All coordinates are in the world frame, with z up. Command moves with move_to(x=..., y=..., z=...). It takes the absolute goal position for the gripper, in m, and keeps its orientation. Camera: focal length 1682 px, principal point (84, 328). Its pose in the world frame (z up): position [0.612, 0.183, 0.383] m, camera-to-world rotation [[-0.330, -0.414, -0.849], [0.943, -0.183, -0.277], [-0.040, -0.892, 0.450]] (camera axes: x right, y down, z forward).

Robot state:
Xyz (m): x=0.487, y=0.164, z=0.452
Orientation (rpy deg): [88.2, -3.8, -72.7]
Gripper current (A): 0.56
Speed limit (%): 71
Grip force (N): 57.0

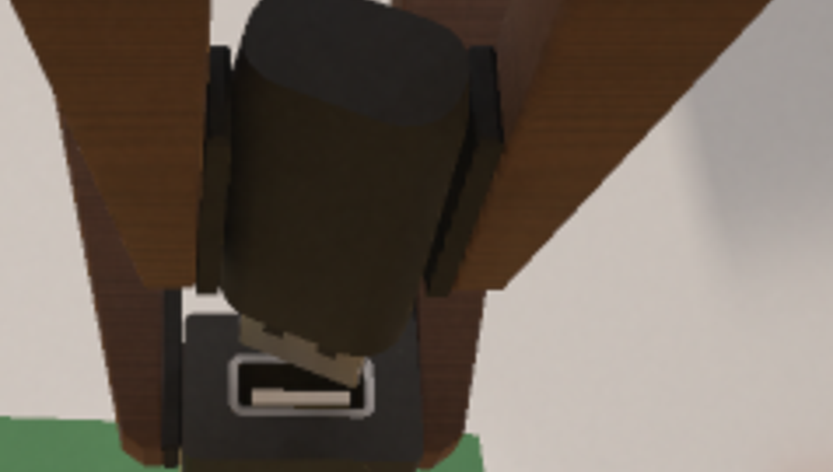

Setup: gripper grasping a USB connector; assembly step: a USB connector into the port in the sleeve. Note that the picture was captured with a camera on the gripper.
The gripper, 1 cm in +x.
move_to(x=0.497, y=0.164, z=0.452)

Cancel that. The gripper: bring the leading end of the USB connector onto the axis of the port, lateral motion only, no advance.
move_to(x=0.487, y=0.164, z=0.450)
